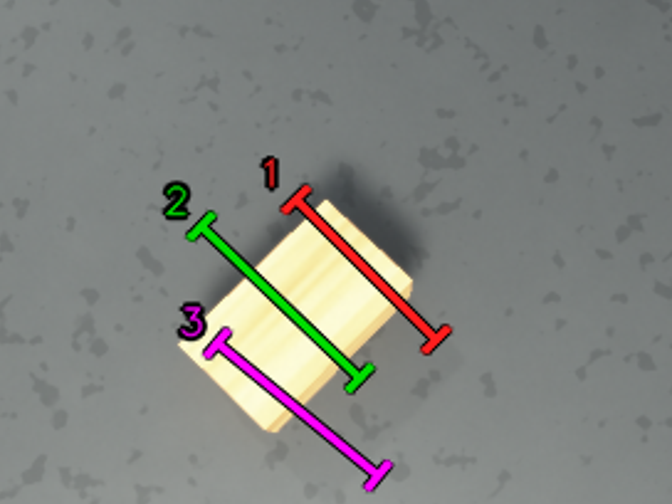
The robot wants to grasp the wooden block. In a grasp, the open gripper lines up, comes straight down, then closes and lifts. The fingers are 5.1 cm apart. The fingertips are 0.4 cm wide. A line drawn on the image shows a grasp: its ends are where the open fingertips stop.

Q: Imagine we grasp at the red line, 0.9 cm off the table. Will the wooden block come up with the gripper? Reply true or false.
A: true
